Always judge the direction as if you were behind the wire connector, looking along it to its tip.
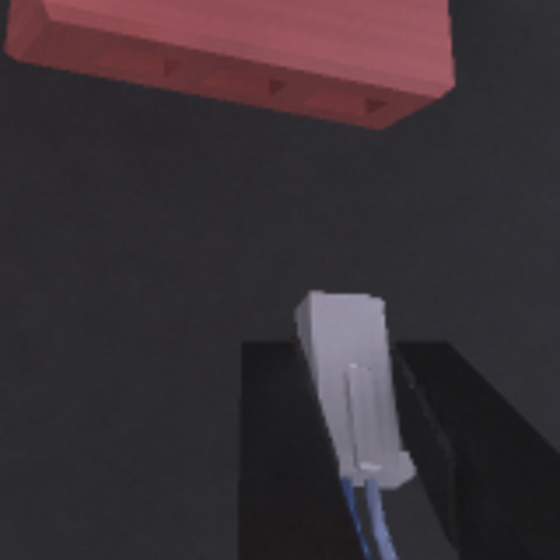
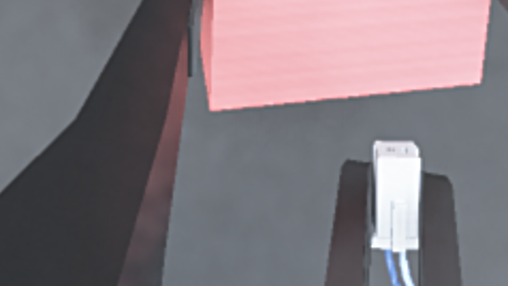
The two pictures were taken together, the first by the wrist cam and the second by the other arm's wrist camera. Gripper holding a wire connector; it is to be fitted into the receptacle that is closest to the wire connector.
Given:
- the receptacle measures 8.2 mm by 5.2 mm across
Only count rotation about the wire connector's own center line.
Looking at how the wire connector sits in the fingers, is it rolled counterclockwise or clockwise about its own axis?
Clockwise

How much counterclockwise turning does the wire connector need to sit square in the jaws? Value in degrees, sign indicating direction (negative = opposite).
12.1

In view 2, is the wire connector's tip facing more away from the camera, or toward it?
Toward
